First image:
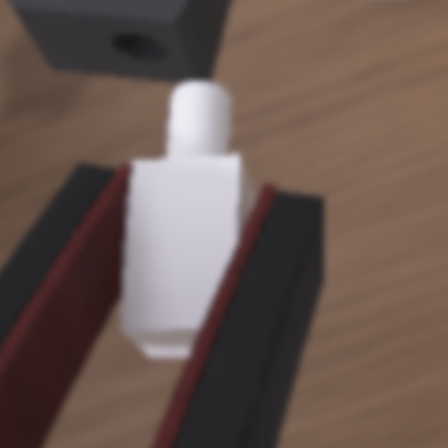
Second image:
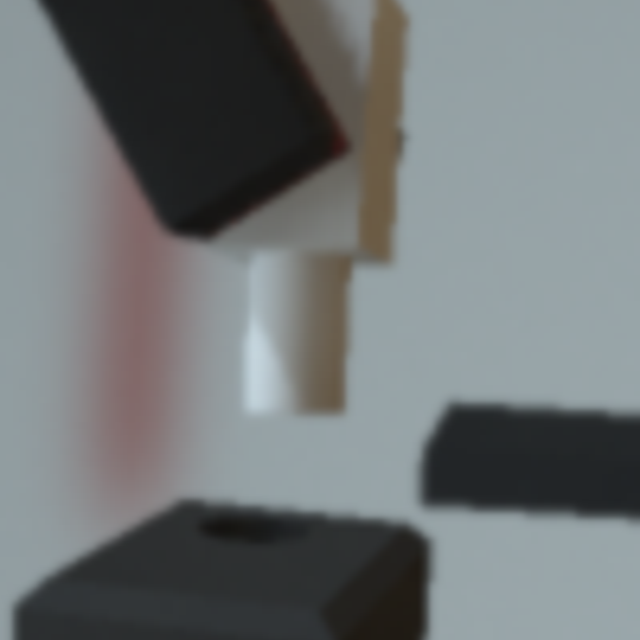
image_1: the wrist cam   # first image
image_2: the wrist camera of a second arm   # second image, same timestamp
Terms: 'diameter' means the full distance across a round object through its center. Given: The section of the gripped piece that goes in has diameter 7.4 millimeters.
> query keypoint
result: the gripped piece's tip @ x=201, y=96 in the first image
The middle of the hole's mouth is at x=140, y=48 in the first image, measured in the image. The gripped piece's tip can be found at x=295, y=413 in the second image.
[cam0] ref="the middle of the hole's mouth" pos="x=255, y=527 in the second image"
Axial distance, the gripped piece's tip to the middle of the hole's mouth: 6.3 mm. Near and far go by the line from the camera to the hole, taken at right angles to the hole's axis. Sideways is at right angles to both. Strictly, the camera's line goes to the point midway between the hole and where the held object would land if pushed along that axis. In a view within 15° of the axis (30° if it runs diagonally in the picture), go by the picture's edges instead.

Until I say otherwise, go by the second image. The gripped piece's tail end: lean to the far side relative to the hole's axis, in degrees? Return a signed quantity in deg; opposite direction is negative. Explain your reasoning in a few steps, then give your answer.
If it were straight, the gripped piece would be seen about 81° from end-on
It's seen about 91° from end-on
Its tail end leans 91 - 81 = 10° to the far side, so its tip points to the near side
Answer: 10
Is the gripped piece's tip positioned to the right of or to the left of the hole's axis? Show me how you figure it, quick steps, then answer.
Tip at x=295, y=413, hole at x=255, y=527
Gap along the axis ≈ 6.3 mm
Pushed straight in, it lands at x=291, y=497
Its miss has a component of 34.5 px right
Scale that way ≈ 13.9 px/mm
Offset = 34.5 / 13.9 = 2.5 mm
Answer: Right
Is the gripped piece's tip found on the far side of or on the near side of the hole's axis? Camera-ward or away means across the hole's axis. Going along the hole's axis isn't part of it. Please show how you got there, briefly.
The second image: tip at x=295, y=413, hole at x=255, y=527
The first image: tip at x=201, y=96, hole at x=140, y=48
Let g be the gap along the axis, d the offset away from the second image's camera, and s the offset to the right in the second image
s ≈ 2.5 mm
In the second image it looks 8.4 mm out along the axis: 0.97 g + 0.24 d = 8.4
In the first image it looks 9.2 mm across the axis (right is positive): 0.77 d + 0.63 s = 9.2
Solving: g = 6.2 mm, d = 9.9 mm
Answer: Far side
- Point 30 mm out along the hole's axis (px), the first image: x=86, y=269
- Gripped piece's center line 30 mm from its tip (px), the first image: x=190, y=329
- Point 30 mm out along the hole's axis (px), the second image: x=286, y=77
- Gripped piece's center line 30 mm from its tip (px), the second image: x=318, y=15
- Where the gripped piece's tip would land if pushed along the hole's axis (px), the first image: x=212, y=53
